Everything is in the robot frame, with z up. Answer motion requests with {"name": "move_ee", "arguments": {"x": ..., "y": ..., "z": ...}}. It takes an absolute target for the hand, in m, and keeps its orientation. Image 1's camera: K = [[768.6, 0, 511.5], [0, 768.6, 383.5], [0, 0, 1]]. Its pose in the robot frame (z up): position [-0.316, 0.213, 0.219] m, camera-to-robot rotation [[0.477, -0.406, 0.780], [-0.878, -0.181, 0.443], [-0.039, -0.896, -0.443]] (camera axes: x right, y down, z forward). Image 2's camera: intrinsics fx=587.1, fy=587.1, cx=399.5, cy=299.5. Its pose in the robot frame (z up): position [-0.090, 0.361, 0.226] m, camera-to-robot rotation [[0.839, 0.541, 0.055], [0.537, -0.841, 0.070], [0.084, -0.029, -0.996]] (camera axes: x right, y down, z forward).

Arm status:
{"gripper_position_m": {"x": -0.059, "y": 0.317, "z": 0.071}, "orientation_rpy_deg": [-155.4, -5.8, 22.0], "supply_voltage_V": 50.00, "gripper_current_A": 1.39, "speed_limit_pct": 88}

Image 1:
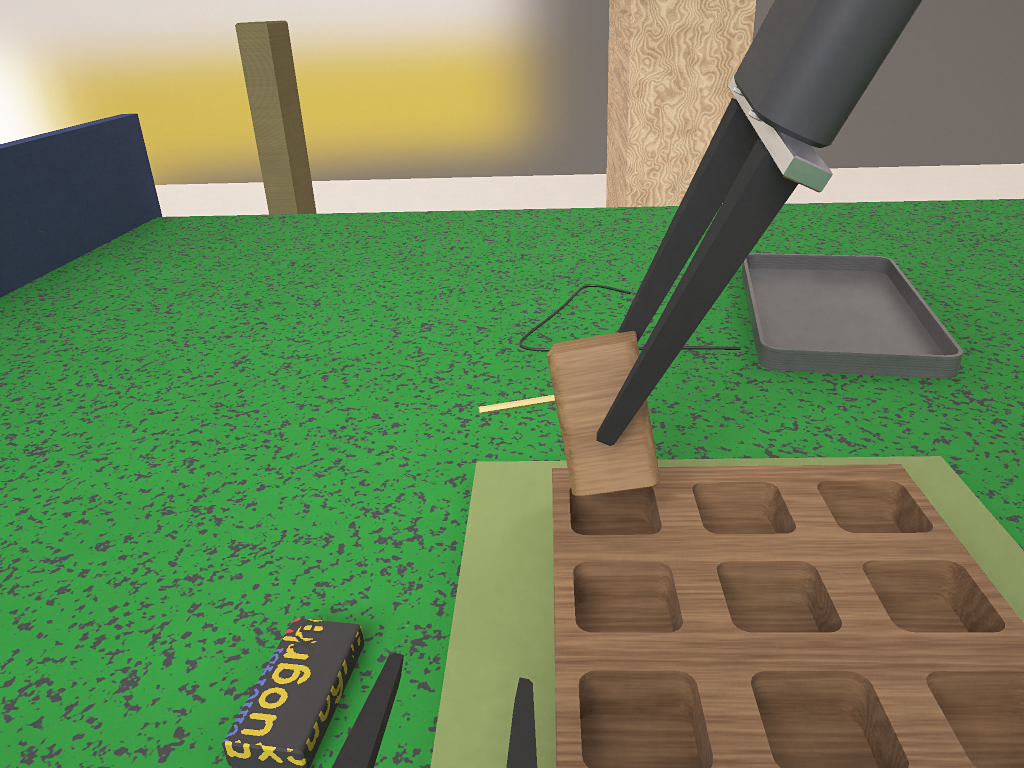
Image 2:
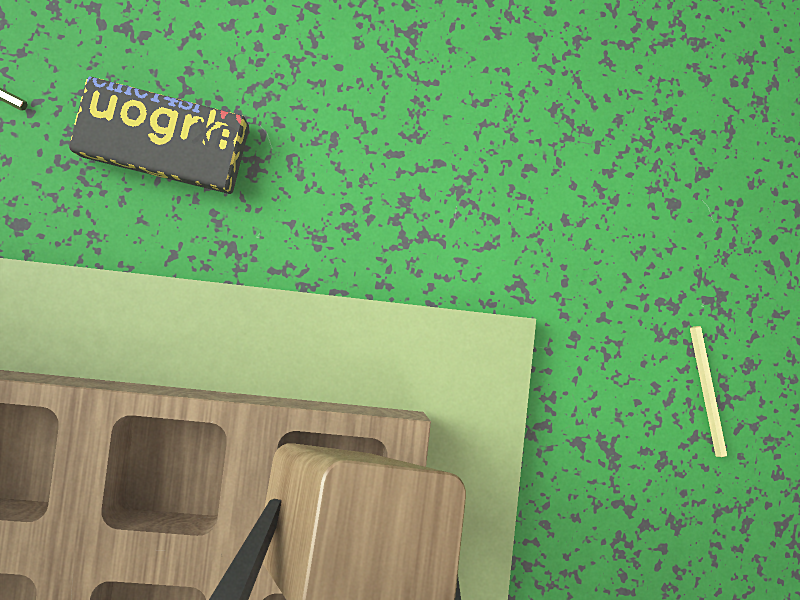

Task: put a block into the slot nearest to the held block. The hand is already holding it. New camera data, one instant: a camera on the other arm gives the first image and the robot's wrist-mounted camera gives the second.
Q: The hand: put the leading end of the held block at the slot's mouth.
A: {"name": "move_ee", "arguments": {"x": -0.058, "y": 0.318, "z": 0.056}}
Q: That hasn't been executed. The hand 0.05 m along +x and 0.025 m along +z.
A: {"name": "move_ee", "arguments": {"x": -0.009, "y": 0.317, "z": 0.096}}
